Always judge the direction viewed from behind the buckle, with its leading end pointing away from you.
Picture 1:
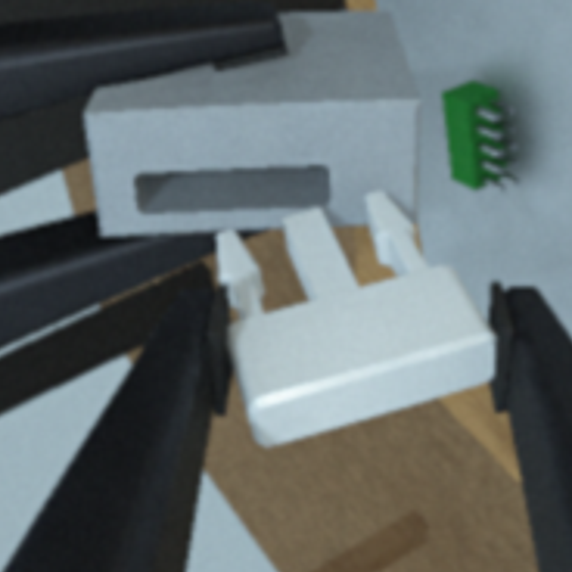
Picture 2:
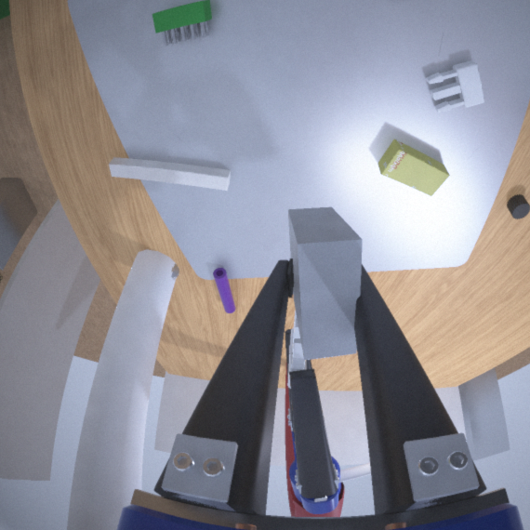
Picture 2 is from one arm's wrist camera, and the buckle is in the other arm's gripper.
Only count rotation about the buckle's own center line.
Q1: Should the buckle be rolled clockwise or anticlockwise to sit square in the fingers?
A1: clockwise
